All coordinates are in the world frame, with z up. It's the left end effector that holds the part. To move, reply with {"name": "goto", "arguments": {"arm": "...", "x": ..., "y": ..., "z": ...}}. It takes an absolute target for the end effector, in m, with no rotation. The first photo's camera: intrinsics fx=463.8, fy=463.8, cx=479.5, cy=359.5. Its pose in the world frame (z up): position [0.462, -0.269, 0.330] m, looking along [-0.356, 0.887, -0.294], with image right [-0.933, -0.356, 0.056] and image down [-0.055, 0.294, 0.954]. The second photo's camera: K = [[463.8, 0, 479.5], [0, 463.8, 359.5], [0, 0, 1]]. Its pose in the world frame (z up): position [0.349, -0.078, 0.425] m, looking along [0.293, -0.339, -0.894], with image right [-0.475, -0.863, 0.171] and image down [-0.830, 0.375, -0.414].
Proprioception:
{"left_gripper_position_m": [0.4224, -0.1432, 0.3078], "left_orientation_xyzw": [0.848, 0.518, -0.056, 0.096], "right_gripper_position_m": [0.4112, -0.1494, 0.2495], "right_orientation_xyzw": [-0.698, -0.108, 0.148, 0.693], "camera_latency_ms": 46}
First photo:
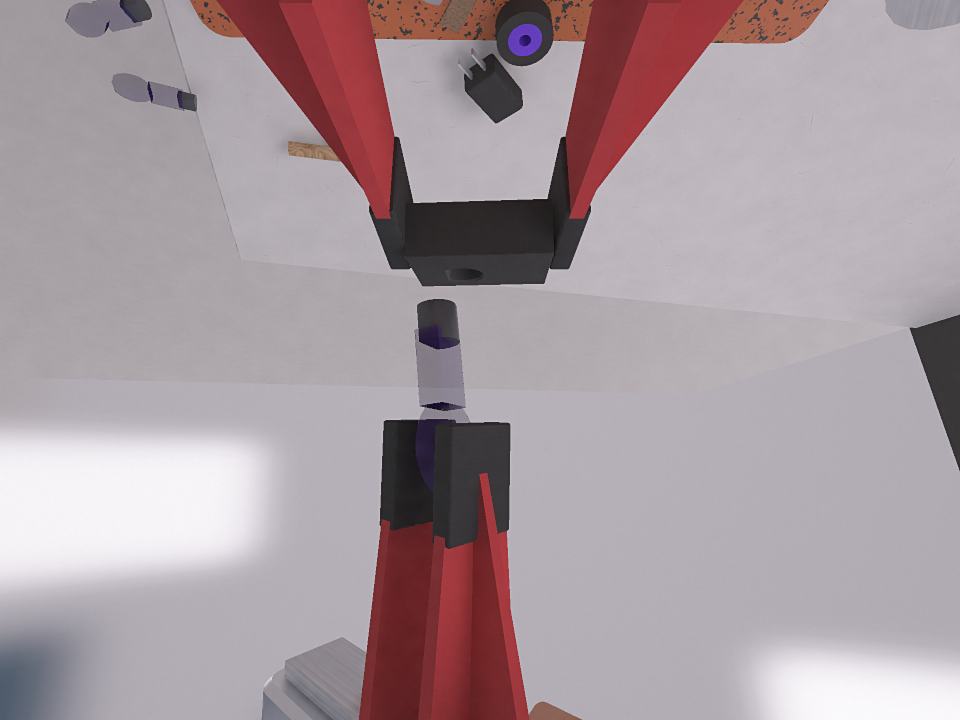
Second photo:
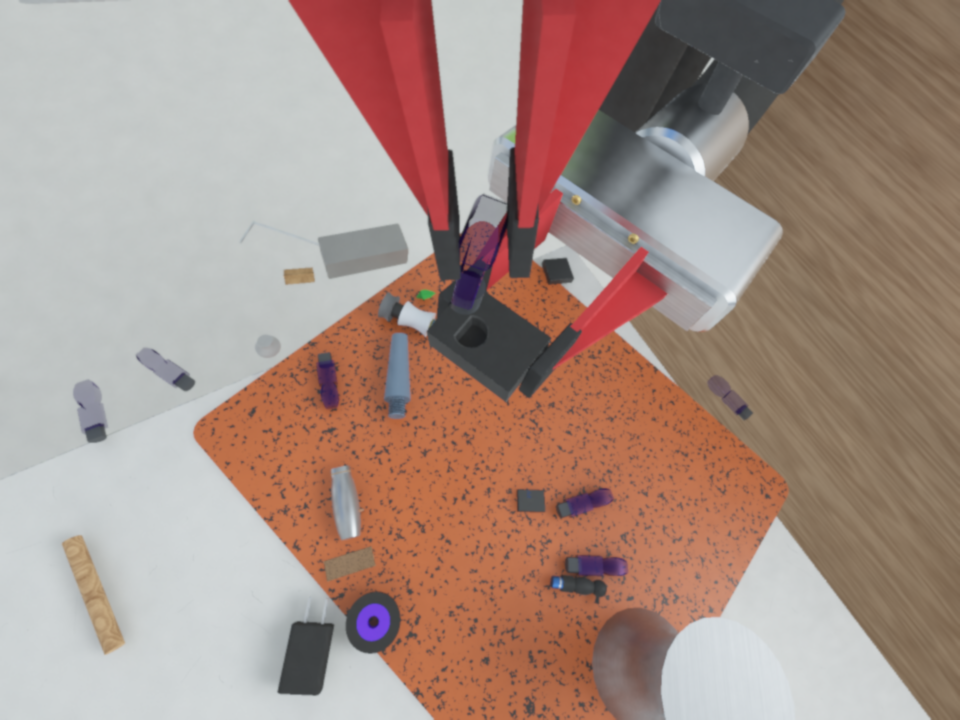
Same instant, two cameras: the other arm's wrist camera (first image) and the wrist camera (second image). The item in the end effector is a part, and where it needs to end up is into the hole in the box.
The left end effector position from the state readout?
[0.4224, -0.1432, 0.3078]
